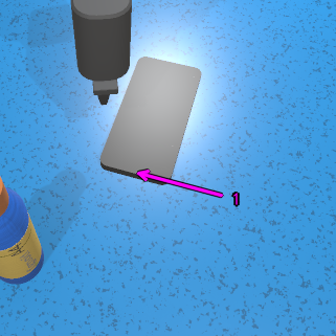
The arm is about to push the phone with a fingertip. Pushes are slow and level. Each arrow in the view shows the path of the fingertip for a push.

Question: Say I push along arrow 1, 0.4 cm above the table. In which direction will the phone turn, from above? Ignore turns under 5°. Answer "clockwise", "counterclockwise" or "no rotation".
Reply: clockwise

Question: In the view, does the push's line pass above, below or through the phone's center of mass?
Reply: Below it

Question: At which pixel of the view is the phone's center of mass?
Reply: (153, 116)

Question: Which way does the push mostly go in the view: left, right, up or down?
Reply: left
